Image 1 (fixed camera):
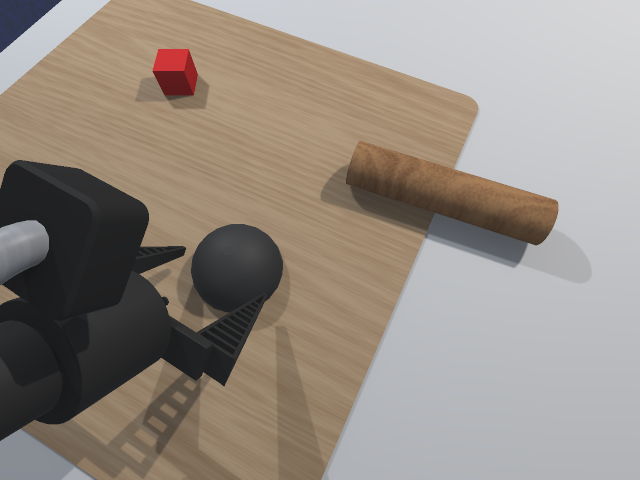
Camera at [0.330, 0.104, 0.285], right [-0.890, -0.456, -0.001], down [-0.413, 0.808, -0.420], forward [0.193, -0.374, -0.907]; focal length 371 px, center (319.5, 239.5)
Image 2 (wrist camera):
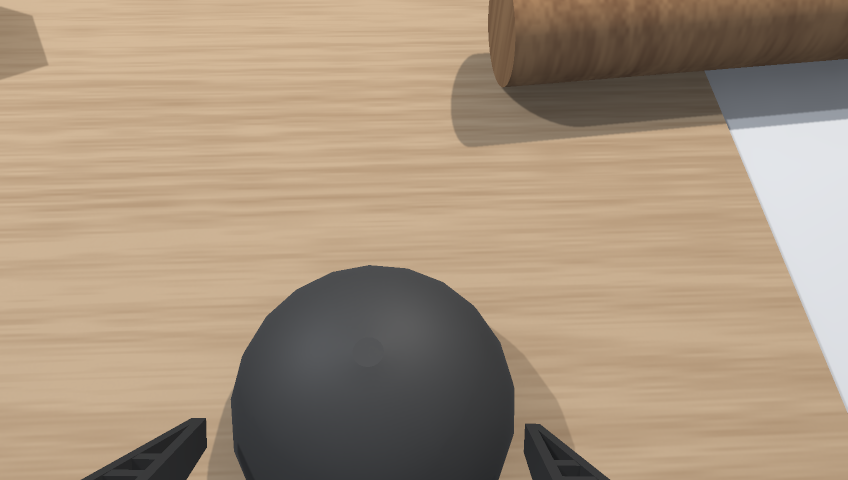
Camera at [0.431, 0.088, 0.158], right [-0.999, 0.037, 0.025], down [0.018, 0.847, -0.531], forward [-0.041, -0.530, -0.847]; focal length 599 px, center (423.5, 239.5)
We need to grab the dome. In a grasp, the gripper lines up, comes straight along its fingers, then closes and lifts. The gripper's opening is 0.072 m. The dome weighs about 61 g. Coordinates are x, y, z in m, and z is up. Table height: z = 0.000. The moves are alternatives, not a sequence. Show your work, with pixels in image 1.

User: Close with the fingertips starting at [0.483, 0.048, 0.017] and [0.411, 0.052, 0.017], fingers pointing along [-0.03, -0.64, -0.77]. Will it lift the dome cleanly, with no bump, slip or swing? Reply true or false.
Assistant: Open fingertips: [180, 245] and [256, 288]
Their height above the table: 0.017 m
Way in: a finger hits the dome at [251, 294].
Answer: false

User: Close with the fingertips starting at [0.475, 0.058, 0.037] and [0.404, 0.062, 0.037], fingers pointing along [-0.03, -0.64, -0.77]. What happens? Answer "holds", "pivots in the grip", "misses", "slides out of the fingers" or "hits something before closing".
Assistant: Open fingertips: [171, 249] and [253, 298]
Their height above the table: 0.037 m
Way in: clear.
Between the pads: nothing. They close 0.005 m short of it.
Answer: misses
